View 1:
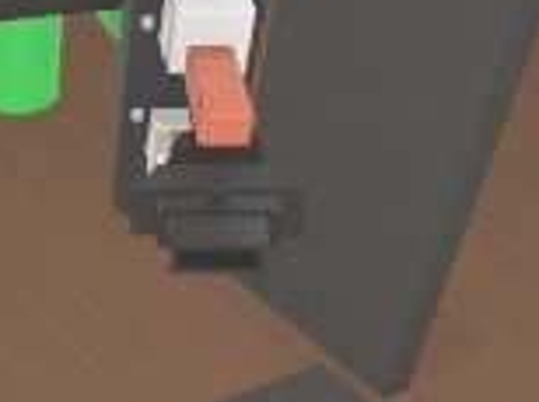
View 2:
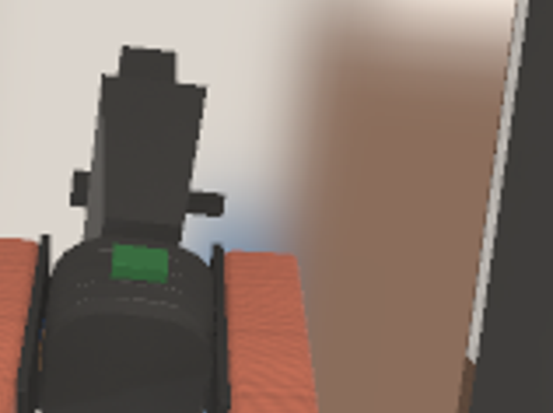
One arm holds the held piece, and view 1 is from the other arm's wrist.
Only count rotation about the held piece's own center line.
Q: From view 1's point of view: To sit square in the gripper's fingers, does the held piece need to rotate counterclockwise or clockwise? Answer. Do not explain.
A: clockwise
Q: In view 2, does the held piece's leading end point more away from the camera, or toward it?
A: away
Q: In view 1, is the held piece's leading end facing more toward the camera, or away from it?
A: toward
